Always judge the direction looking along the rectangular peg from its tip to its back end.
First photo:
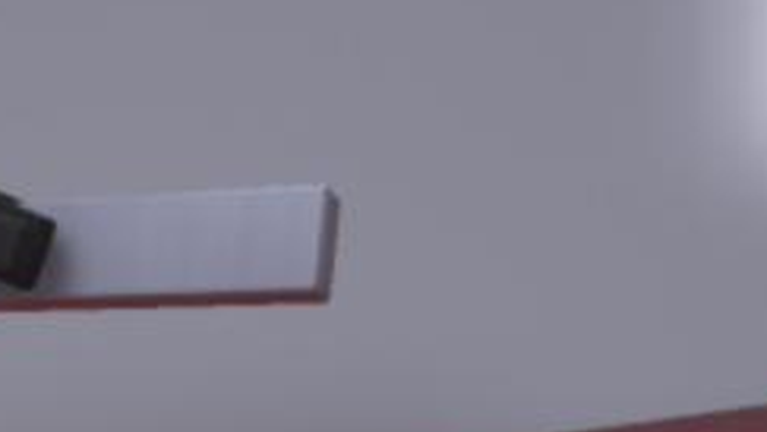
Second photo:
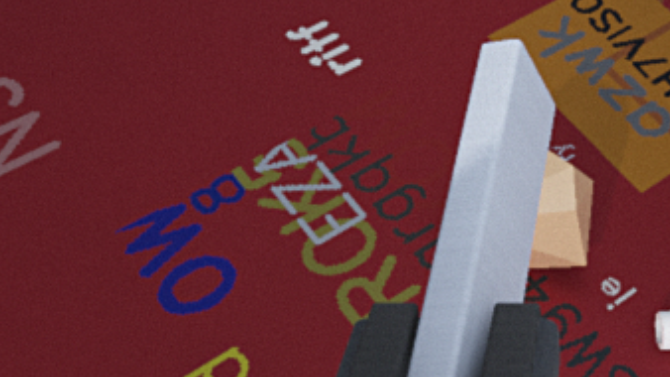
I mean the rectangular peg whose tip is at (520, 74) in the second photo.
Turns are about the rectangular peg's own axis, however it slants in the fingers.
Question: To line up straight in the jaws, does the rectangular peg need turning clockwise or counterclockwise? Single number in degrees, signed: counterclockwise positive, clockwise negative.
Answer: +16

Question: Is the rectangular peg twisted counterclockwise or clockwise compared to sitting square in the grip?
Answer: Clockwise
